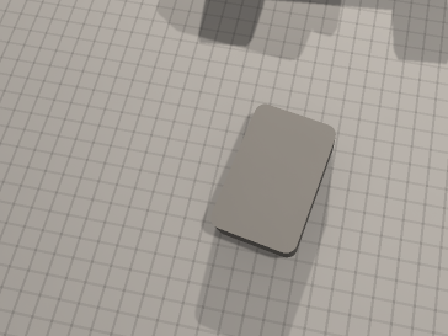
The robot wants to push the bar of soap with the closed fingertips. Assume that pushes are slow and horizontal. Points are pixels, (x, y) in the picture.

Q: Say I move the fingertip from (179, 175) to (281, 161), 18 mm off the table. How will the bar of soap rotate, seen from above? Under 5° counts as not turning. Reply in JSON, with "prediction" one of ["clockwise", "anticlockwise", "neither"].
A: {"prediction": "clockwise"}

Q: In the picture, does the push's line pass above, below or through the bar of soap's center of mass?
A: Above it
